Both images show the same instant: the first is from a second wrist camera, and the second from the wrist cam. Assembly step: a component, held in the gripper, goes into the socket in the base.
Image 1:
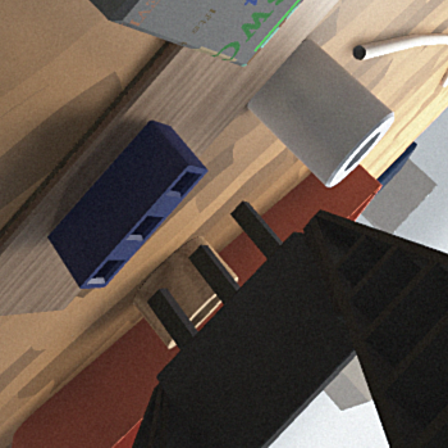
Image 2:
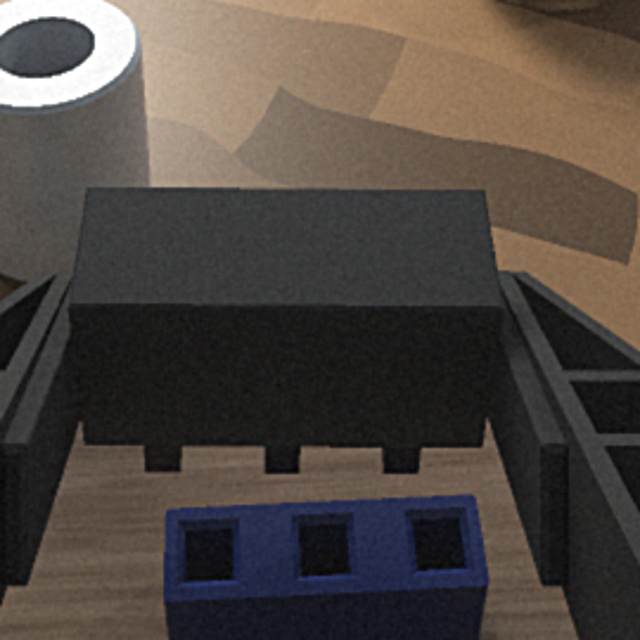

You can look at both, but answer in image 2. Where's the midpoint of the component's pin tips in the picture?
(282, 456)

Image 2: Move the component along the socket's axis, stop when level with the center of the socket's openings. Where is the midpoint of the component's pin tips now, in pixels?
(282, 505)

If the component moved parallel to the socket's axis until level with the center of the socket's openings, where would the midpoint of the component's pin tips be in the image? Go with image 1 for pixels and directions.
(169, 214)

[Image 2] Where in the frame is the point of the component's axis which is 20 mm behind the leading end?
(284, 334)

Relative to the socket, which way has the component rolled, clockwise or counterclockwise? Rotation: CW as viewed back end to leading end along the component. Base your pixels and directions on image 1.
Clockwise

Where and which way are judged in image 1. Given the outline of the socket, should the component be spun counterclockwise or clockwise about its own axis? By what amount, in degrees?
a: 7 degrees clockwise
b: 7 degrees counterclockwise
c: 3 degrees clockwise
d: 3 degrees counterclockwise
d

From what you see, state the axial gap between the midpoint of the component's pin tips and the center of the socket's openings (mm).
9.9

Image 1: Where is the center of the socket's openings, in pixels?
(145, 228)

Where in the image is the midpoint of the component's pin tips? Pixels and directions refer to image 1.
(197, 251)

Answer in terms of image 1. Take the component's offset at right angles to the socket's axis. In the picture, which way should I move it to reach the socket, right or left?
left

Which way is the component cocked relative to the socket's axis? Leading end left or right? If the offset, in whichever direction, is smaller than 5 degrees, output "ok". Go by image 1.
ok

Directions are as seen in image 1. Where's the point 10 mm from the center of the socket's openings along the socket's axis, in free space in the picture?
(174, 267)

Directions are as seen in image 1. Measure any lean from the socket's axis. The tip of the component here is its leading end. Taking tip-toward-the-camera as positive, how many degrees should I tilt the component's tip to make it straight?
-2 degrees

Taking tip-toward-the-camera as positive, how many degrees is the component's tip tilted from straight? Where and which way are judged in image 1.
2 degrees

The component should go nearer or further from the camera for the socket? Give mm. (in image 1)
Nearer, 2.5 mm.

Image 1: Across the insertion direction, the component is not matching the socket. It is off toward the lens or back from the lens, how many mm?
Back from the lens, 2.5 mm.

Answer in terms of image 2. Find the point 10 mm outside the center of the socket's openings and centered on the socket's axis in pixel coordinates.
(325, 496)

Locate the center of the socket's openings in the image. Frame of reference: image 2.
(324, 546)
